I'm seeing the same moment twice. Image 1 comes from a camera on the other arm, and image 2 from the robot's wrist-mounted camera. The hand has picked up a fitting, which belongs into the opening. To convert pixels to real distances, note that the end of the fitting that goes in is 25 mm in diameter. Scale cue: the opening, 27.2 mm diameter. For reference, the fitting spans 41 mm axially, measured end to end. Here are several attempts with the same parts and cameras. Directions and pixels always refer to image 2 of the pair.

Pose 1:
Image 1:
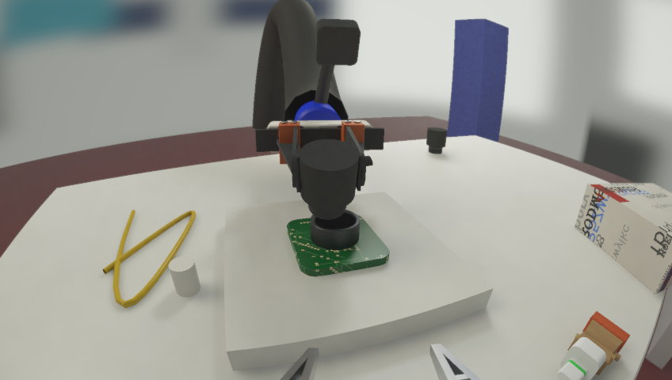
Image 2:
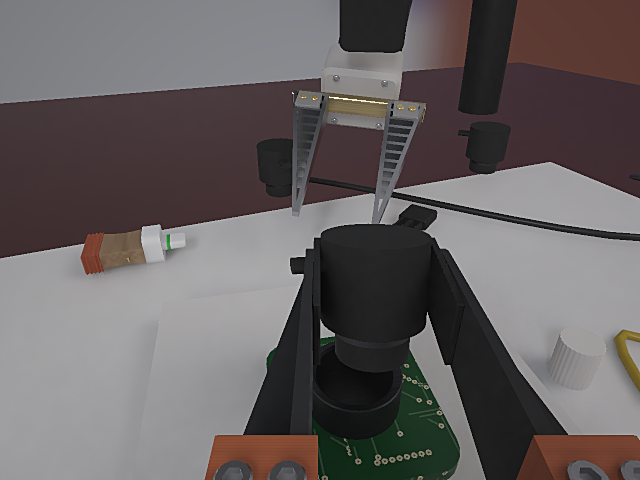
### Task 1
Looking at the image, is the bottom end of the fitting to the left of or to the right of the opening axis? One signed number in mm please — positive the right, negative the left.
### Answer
5.5
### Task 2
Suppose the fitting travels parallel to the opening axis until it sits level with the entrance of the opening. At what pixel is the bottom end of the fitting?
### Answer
(370, 371)
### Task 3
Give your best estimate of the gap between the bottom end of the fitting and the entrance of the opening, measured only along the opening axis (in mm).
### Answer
8.7 mm

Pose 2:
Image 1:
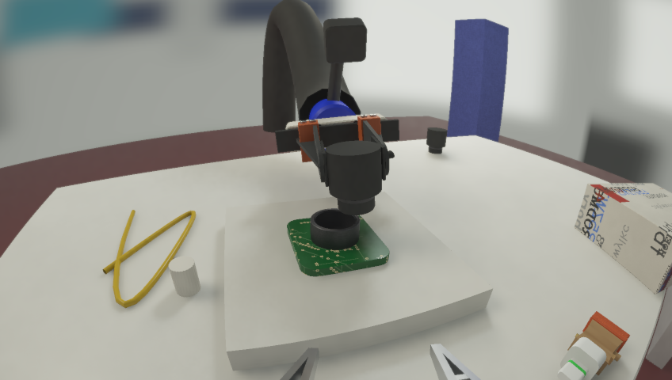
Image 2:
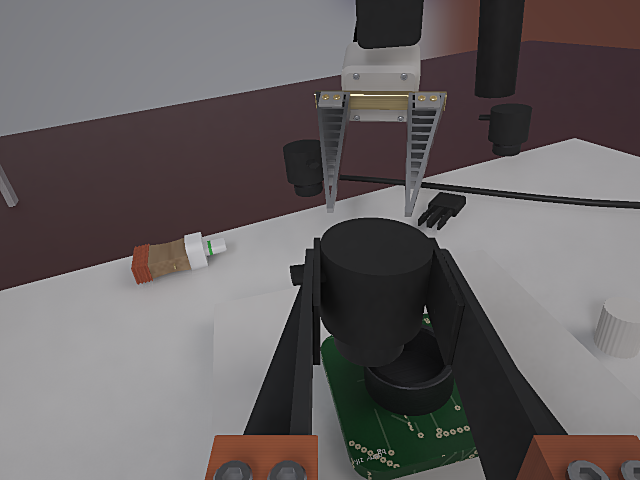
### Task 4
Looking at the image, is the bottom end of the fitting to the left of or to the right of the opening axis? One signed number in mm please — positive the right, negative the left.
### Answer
-14.1
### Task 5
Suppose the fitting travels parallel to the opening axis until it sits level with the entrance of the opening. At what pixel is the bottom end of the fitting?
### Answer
(369, 357)
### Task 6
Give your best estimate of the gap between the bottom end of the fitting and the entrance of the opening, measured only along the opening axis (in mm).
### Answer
7.7 mm

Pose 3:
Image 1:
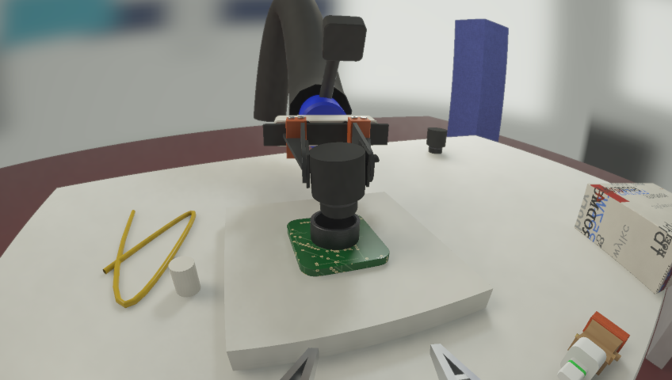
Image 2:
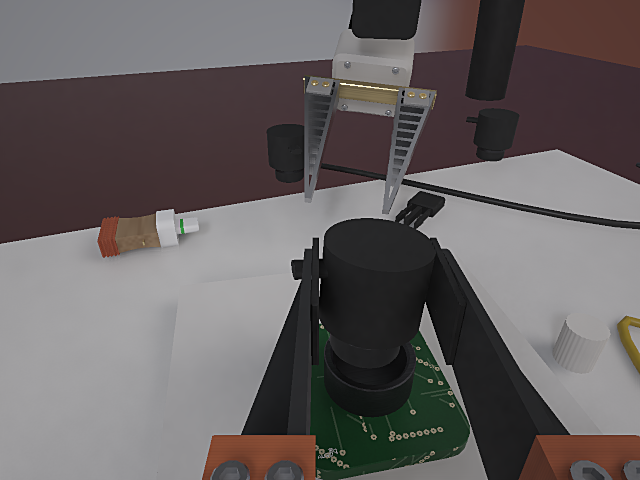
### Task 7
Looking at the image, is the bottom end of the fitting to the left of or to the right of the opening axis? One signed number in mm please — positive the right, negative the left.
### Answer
-2.3
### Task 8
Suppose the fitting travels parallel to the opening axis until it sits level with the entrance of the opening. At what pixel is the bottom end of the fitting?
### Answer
(363, 355)
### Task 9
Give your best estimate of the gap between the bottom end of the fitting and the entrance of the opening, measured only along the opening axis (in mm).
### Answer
6.1 mm
